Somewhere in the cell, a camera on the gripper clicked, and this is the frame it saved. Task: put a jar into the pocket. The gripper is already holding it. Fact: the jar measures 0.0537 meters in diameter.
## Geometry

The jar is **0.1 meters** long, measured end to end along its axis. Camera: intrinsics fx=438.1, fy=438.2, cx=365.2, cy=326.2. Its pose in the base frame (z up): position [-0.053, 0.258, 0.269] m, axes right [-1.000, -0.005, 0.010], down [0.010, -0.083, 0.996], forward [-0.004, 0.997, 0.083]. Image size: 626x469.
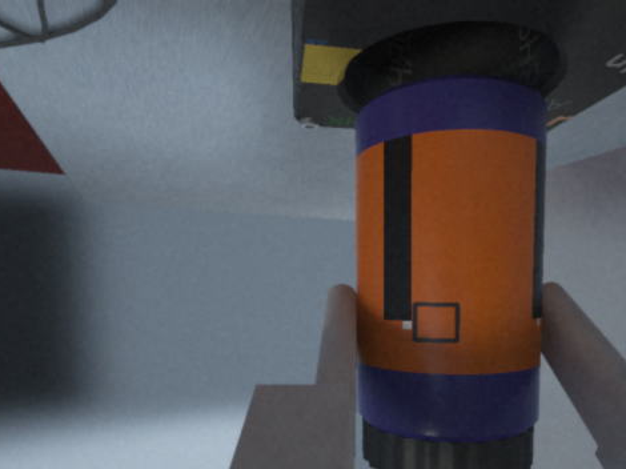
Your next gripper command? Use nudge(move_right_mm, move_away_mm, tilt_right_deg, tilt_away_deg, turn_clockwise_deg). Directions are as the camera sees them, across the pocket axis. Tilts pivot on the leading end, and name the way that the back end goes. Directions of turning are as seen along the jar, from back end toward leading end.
nudge(-0.3, 0.2, 0, 0, 0)

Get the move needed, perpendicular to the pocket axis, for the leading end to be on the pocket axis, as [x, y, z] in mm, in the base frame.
[0.2, 0.3, 0.0]

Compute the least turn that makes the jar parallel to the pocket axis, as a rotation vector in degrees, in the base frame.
[0, 0, 0]

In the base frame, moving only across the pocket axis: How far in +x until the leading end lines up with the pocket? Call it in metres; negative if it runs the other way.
0.0002

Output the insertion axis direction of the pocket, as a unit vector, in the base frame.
[0.00, 0.00, -1.00]

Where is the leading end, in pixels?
[447, 115]

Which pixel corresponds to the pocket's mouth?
[446, 88]

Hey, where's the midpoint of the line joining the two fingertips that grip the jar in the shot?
[443, 309]

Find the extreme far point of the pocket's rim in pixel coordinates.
[446, 125]

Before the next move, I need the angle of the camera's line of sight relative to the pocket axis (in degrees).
67 degrees

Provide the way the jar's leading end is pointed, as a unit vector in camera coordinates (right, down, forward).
[-0.01, -1.00, -0.08]

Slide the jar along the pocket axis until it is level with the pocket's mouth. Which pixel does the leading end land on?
[447, 87]

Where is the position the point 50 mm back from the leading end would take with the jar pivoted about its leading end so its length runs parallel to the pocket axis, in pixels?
[446, 289]

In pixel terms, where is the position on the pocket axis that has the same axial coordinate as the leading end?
[446, 116]
